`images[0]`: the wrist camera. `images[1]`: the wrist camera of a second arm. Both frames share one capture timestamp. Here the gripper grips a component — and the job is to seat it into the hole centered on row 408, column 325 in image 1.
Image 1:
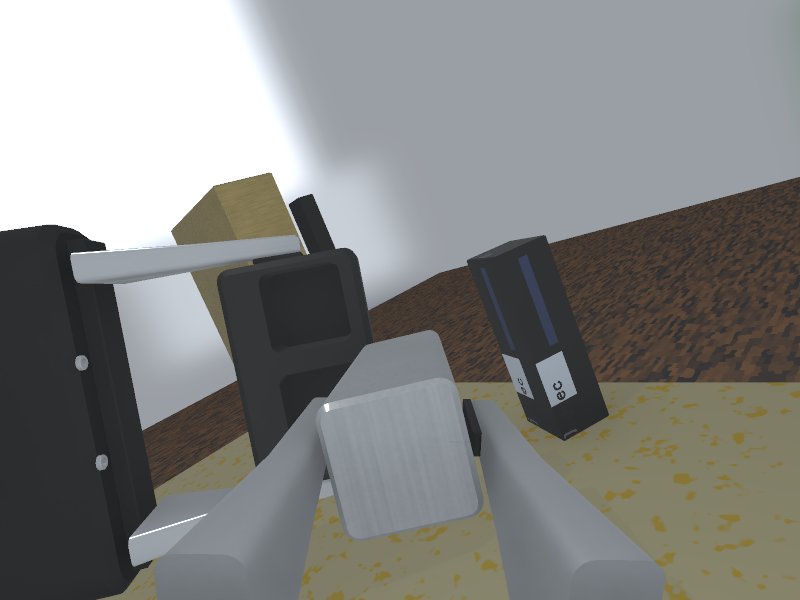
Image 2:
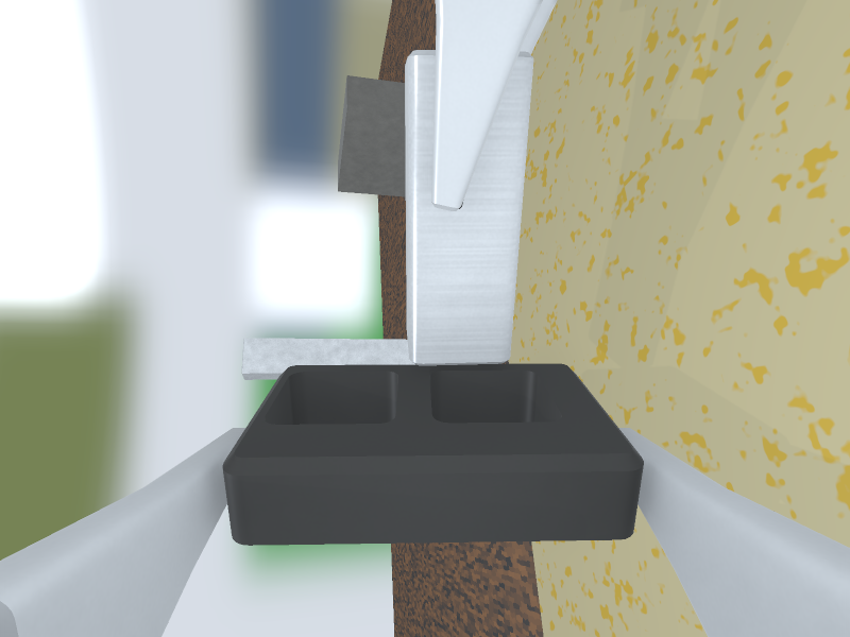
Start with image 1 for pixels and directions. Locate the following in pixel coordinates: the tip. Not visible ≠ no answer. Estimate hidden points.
(407, 375)
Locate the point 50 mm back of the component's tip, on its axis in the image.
(403, 419)
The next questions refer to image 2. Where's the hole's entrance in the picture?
(489, 393)
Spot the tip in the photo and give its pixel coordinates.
(455, 345)
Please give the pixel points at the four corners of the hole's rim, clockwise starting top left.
(428, 370), (534, 370), (566, 421), (432, 423)
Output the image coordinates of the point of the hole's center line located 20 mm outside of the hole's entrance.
(493, 313)
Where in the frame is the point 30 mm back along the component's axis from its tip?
(458, 246)
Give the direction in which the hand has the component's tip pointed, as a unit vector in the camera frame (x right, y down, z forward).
[-0.01, 0.93, 0.37]
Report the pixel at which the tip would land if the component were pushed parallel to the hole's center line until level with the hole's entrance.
(454, 348)
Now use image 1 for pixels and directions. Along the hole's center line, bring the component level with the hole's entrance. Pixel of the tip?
(407, 374)
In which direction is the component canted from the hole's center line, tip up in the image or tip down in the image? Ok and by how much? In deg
Up, 1°
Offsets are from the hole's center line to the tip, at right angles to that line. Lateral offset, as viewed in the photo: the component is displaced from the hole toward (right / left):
Right
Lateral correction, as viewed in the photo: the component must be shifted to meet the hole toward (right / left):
Left
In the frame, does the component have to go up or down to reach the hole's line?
It has to go down in the frame.
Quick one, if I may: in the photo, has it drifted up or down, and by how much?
Up, 11.7 mm
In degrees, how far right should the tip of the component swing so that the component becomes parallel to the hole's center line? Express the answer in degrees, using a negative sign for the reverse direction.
-5
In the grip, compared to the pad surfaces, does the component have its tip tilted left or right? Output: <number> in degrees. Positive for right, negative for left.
2
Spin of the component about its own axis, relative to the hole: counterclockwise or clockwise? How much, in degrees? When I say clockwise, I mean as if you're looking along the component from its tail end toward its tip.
Counterclockwise, 3°
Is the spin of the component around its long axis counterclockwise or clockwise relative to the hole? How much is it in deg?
Counterclockwise, 3°
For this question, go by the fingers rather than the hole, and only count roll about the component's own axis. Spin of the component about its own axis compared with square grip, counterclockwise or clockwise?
Counterclockwise
